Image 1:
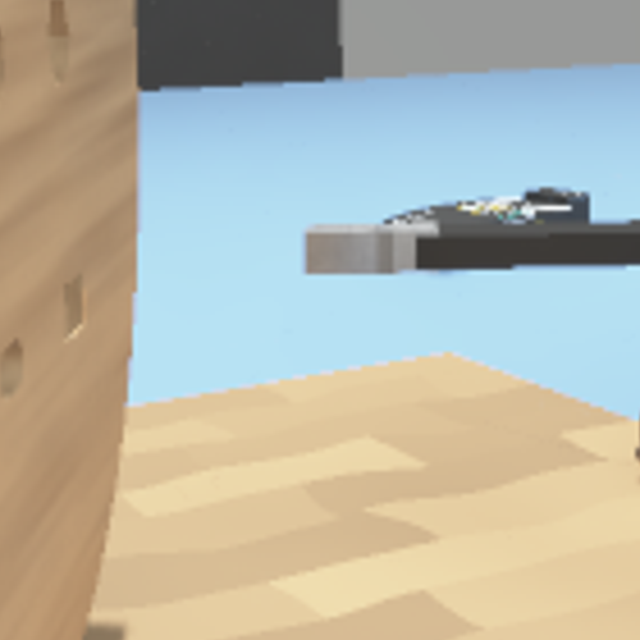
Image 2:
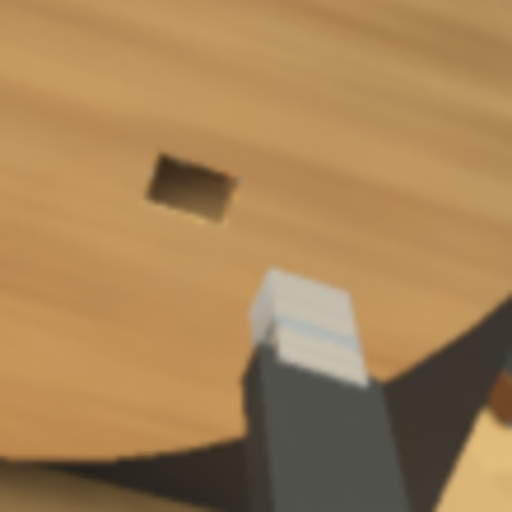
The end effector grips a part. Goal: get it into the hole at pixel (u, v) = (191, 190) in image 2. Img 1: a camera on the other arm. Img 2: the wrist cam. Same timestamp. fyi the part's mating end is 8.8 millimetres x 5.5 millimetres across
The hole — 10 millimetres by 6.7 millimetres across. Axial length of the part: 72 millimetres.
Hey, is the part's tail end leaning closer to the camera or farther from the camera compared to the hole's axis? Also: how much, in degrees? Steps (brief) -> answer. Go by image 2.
Leading end at (298, 300)
30 mm back along its center line: (326, 483)
If it were straight, that would be at (300, 474)
The difference has a component of 8.3 px farther from the camera
At about 9.97 px/mm, that's 8.3 / 9.97 = 0.8 mm
Its tail end leans asin(0.8 / 30) = 2° that way, so its leading end points closer to the camera
Answer: 2° farther
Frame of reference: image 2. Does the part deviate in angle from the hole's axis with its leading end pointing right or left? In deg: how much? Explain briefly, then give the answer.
Leading end at (298, 300)
30 mm back along its center line: (326, 483)
If it were straight, that would be at (300, 474)
The difference has a component of 26.5 px right
At about 11.89 px/mm, that's 26.5 / 11.89 = 2.2 mm
Its tail end leans asin(2.2 / 30) = 4° that way, so its leading end points left
Answer: 4° left
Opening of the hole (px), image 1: (75, 306)
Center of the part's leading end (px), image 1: (305, 249)
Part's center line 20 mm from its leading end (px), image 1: (458, 246)
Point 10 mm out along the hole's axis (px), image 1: (150, 305)
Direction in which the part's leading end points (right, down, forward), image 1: [-0.99, 0.02, 0.14]
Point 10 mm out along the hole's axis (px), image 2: (185, 226)
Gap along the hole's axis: 28.9 mm
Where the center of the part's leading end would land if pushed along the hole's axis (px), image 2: (297, 186)
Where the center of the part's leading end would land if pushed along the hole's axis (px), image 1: (92, 252)
